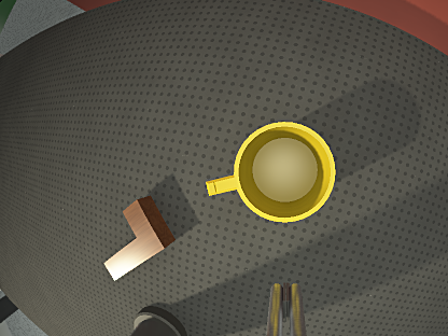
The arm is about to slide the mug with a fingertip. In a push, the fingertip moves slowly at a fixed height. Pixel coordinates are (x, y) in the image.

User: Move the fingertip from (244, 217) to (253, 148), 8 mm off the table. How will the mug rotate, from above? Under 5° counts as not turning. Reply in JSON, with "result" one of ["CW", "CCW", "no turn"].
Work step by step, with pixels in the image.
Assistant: In the image, it goes mostly up.
The center of mass is at (278, 172).
The push's line passes left of the center of mass.
Pushing up, left of the center of mass, turns it clockwise.
Answer: {"result": "CW"}
